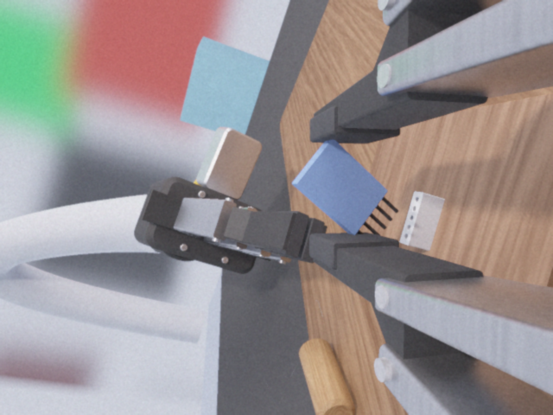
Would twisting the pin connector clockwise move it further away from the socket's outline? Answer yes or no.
No

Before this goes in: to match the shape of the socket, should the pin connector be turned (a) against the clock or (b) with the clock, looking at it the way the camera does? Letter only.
b

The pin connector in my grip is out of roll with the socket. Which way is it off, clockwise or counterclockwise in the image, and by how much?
Counterclockwise, by 4°.

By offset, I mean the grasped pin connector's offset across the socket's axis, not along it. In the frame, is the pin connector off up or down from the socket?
down

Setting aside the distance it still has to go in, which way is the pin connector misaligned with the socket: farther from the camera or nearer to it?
Nearer

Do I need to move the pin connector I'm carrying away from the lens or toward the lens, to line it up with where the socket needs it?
I need to move it away from the lens.

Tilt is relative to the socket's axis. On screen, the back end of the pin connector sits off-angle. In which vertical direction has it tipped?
Up

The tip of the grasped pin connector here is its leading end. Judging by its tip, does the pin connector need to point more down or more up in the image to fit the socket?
up

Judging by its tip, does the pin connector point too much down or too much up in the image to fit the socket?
down
